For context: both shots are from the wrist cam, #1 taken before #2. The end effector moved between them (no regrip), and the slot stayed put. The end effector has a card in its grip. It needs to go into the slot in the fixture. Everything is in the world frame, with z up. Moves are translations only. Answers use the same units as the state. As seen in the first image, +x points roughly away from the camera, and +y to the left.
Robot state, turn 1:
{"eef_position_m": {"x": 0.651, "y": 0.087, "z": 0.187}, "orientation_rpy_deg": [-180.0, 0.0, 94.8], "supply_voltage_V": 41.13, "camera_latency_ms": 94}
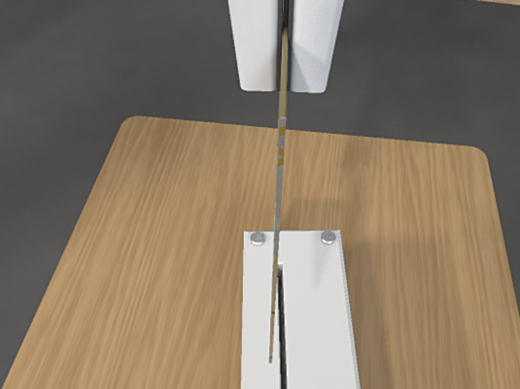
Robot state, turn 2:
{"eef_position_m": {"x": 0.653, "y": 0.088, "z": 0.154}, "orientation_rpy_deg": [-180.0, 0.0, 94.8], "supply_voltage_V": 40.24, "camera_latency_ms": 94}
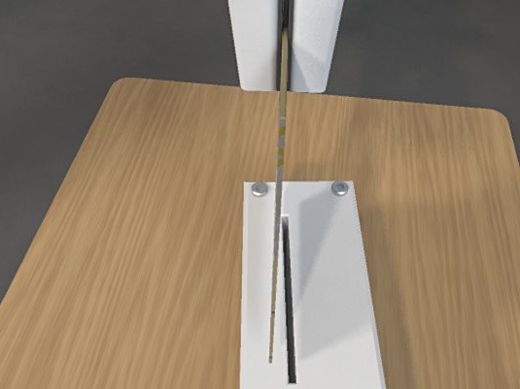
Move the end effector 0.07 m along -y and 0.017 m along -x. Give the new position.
{"x": 0.636, "y": 0.018, "z": 0.154}

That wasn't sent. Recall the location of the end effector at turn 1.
{"x": 0.651, "y": 0.087, "z": 0.187}
